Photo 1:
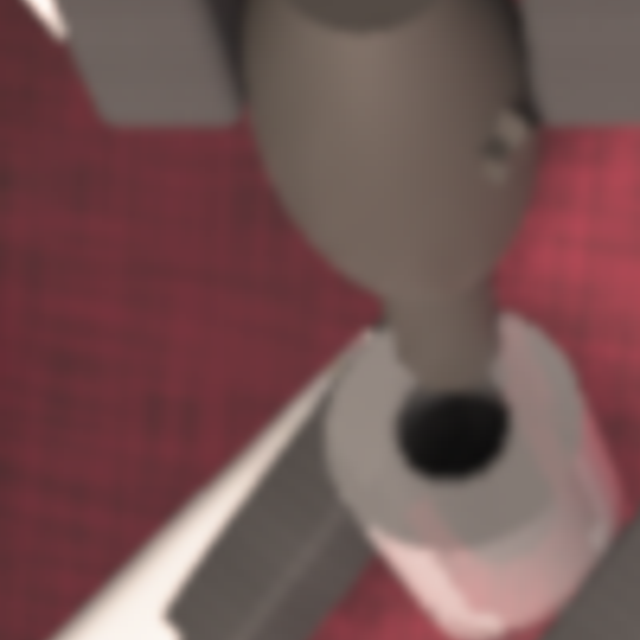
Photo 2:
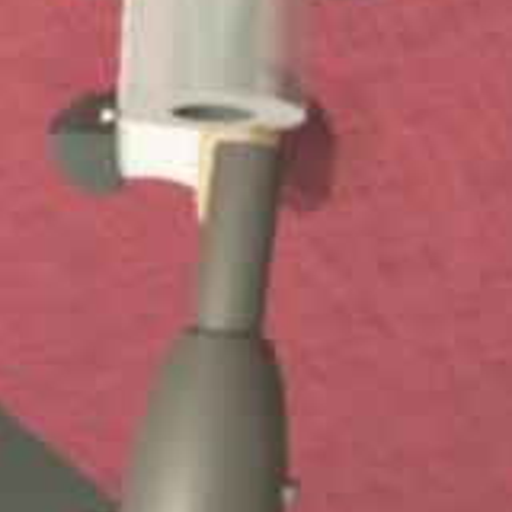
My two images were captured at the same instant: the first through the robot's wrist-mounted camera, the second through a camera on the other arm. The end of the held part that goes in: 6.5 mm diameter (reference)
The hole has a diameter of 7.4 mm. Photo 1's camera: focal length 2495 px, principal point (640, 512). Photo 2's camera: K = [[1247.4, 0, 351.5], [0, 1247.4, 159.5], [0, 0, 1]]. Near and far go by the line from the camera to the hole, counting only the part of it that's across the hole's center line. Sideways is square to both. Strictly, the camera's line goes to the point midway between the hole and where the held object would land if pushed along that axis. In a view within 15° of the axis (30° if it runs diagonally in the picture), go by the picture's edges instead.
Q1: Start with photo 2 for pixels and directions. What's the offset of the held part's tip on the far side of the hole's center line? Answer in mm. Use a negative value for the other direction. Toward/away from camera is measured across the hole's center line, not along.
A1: 3
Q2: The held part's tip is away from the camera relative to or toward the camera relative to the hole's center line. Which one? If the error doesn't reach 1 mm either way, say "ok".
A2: away
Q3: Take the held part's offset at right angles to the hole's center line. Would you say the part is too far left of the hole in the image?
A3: No
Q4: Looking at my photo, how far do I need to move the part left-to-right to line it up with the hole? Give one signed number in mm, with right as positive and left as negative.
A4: -3 mm
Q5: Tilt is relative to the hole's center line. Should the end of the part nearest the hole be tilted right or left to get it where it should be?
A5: left
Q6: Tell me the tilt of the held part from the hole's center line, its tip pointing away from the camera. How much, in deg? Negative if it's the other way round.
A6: -5
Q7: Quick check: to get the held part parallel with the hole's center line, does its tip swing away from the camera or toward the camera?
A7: away
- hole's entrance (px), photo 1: (453, 427)
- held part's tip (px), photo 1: (448, 343)
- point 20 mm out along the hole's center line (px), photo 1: (379, 301)
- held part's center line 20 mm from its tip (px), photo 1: (419, 206)
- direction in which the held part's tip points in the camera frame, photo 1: [0.00, 0.30, 0.95]
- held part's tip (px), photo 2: (249, 145)
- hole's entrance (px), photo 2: (212, 113)
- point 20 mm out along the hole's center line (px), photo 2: (203, 347)
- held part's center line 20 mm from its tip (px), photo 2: (221, 371)
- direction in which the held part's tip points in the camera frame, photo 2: [0.11, -0.99, 0.11]
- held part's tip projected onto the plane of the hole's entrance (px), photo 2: (250, 123)
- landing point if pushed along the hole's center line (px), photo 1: (455, 355)
